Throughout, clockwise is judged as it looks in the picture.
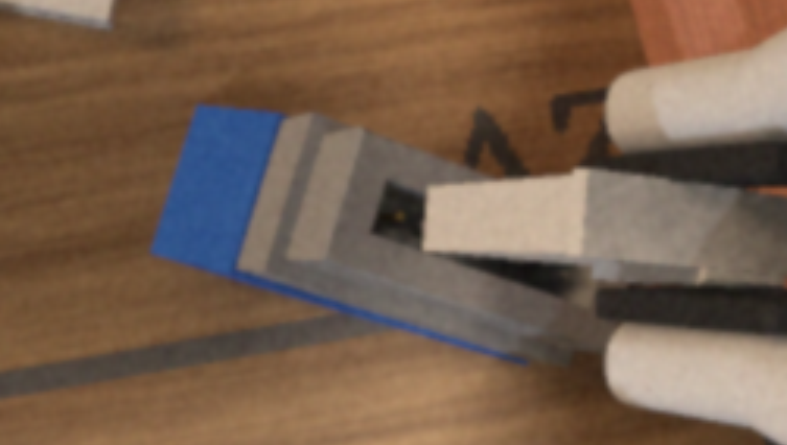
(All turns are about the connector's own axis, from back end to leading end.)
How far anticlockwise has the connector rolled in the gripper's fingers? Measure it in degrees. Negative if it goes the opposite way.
-5
